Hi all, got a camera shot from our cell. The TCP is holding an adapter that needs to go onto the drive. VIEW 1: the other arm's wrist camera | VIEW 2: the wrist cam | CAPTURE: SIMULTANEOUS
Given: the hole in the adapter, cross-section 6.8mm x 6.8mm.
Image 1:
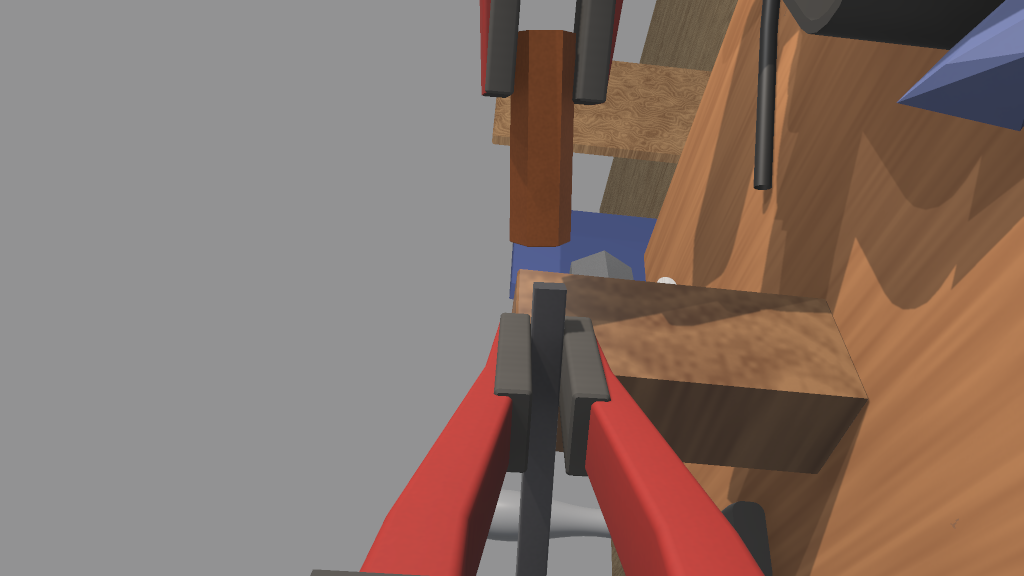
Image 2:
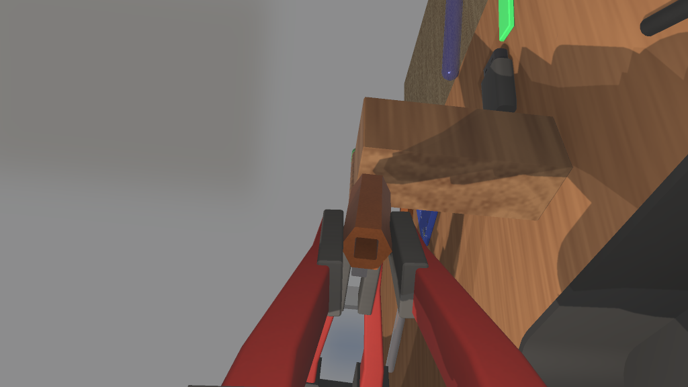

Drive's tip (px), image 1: (549, 285)
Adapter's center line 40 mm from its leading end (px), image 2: (367, 235)
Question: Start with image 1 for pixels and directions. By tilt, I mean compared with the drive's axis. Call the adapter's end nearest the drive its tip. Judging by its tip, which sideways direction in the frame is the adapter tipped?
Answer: Right
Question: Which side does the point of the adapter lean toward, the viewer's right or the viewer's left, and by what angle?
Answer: The viewer's right, 3°
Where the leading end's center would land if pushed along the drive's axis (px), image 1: (539, 254)
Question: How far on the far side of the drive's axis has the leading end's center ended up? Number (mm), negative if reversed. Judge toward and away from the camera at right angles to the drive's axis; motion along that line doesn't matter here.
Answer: 36.1
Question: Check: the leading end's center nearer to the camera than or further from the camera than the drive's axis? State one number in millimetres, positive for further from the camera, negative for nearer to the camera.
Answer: 36.1
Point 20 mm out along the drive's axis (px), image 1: (556, 184)
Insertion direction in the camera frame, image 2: [0.03, -0.33, 0.94]
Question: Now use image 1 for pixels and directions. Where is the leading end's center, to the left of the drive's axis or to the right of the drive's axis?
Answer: Left
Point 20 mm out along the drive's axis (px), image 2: (359, 295)
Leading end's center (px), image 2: (370, 190)
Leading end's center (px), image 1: (540, 242)
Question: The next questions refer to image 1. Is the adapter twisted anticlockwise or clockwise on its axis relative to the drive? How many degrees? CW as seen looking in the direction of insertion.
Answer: Anticlockwise, 2°
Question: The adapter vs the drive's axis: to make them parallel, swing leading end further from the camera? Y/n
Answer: No
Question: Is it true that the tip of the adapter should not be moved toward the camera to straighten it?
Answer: No
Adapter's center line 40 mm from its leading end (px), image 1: (542, 73)
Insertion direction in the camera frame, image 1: [-0.05, 0.97, 0.22]
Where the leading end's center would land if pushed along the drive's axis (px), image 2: (370, 187)
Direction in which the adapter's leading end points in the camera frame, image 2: [0.08, -0.35, 0.93]
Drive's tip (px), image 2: (359, 269)
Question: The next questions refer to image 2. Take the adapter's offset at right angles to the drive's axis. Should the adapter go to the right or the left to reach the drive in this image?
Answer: The left
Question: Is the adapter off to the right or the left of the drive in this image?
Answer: The right
